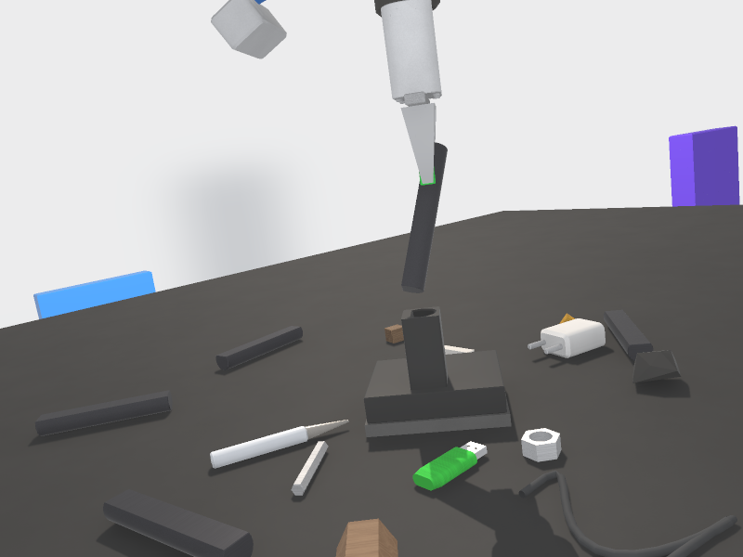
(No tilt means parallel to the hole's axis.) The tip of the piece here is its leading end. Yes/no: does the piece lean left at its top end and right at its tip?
no

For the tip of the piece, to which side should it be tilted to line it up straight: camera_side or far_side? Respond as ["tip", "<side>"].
["tip", "far_side"]

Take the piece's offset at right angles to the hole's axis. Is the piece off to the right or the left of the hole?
It's off to the left.
